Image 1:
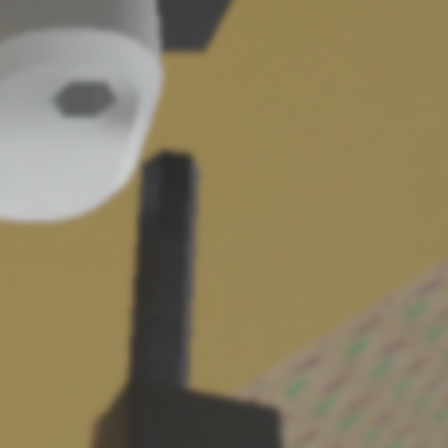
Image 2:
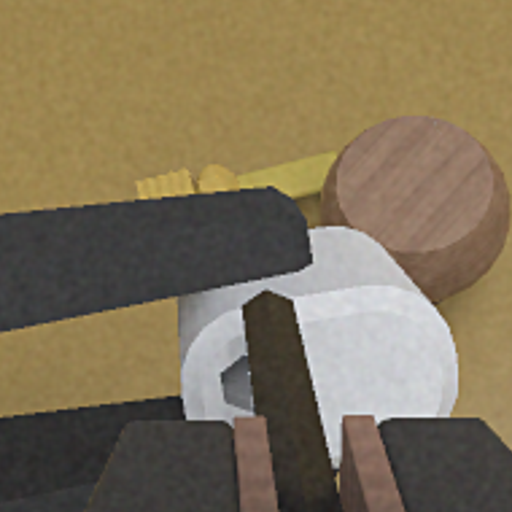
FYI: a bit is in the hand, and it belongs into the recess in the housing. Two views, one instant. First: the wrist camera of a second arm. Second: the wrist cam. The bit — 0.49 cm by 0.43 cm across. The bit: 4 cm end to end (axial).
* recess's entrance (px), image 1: [83, 99]
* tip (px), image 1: [170, 164]
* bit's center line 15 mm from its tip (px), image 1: [161, 319]
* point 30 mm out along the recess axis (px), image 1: [105, 430]
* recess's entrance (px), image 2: [249, 384]
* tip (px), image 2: [268, 314]
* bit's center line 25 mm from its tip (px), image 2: [297, 477]
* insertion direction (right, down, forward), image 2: [0.00, -0.20, 0.98]
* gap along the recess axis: 4.4 mm
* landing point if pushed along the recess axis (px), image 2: [263, 300]
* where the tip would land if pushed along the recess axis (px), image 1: [166, 119]

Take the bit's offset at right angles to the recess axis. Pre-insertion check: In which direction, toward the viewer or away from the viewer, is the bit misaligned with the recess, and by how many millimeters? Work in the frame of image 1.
Away from the viewer, 4.2 mm

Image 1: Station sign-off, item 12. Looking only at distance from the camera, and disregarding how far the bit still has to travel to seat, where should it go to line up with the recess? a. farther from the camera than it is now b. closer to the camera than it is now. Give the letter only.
b

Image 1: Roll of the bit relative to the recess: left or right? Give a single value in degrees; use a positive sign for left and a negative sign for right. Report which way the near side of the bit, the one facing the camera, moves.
-2

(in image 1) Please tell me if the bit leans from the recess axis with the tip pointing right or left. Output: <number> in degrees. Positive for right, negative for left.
6

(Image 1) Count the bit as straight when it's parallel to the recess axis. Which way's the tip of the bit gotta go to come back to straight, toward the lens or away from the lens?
Toward

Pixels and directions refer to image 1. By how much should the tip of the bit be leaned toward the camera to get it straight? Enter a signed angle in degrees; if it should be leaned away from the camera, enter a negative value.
4°

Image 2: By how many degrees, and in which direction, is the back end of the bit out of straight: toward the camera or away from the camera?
7°, away from the camera

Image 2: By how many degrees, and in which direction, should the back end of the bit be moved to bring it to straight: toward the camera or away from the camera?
7°, toward the camera
